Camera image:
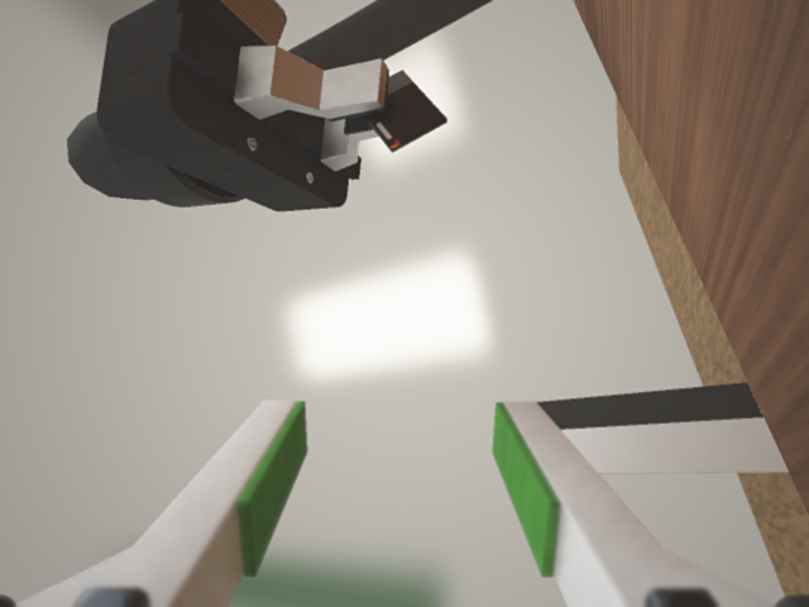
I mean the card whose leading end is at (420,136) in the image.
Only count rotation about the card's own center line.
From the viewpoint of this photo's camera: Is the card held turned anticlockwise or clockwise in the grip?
clockwise
